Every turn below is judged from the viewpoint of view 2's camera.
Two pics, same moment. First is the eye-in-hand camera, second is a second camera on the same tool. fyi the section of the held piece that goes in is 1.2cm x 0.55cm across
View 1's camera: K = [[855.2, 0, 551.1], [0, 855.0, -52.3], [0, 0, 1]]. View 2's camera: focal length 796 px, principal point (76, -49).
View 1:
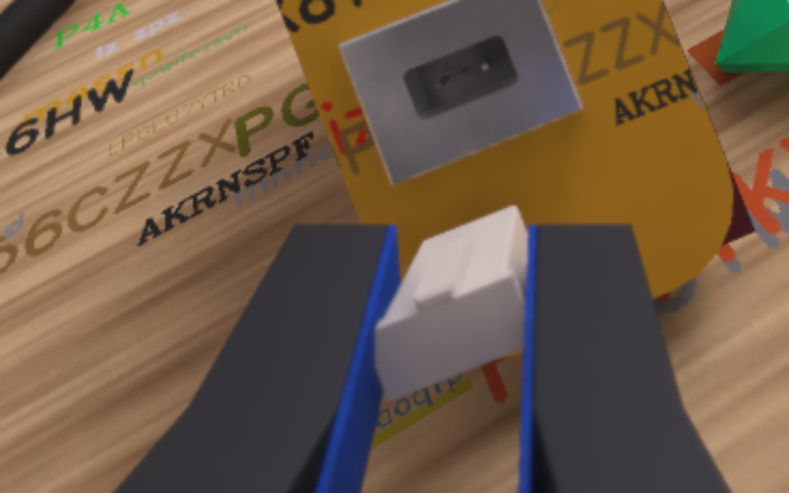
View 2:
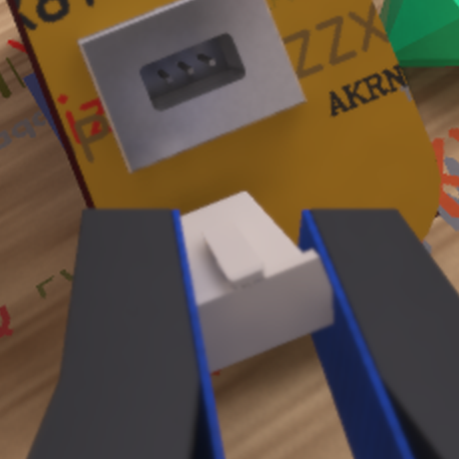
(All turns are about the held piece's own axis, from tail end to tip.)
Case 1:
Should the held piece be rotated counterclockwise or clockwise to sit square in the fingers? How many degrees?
21° clockwise

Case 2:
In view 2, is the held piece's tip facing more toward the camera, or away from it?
Away
